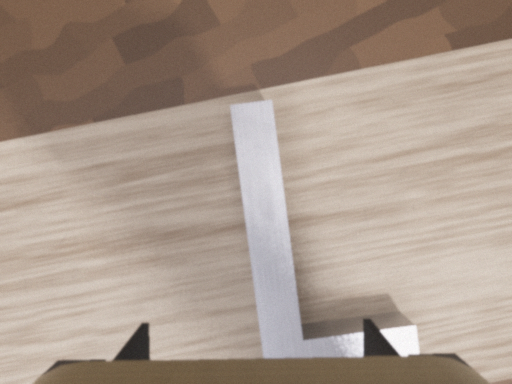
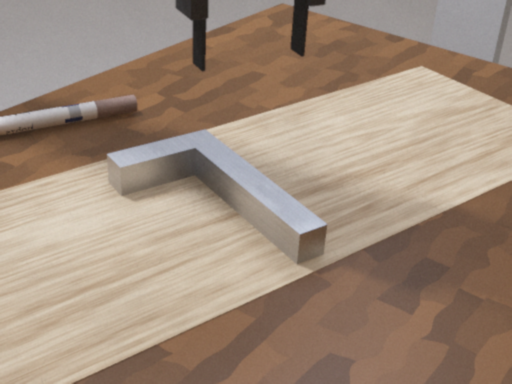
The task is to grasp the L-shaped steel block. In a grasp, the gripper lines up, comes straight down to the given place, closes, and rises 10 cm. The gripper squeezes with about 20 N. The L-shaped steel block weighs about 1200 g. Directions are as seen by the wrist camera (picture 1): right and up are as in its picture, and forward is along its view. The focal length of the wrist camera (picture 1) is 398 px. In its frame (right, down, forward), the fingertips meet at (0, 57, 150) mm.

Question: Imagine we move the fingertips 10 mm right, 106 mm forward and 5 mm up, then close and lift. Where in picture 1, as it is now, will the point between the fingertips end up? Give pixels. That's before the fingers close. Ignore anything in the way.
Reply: (272, 271)

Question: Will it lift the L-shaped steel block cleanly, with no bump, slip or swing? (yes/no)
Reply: yes

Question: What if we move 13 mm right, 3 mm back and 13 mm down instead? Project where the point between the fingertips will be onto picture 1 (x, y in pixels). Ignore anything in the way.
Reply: (290, 381)

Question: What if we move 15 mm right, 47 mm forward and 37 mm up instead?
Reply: (285, 231)

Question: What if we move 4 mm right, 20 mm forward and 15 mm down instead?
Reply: (266, 359)
